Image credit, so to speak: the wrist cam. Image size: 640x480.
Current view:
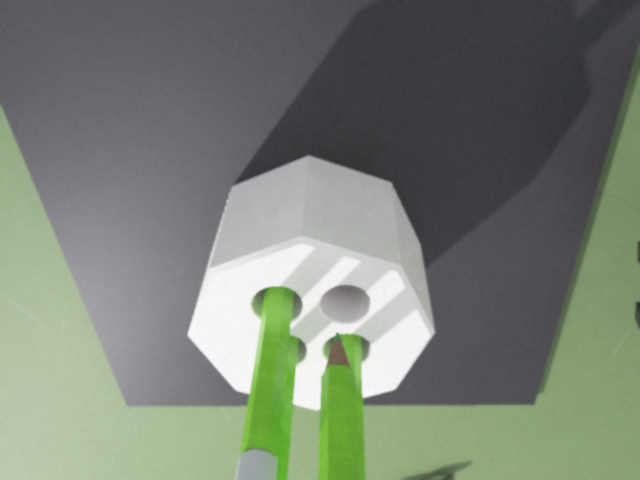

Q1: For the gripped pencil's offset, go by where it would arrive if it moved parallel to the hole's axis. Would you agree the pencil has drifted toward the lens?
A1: Yes
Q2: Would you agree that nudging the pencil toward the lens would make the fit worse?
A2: Yes
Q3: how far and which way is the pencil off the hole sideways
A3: 2.2 mm left
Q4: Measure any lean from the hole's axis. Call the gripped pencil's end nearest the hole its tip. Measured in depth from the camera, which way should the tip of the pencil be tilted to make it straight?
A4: Toward the camera
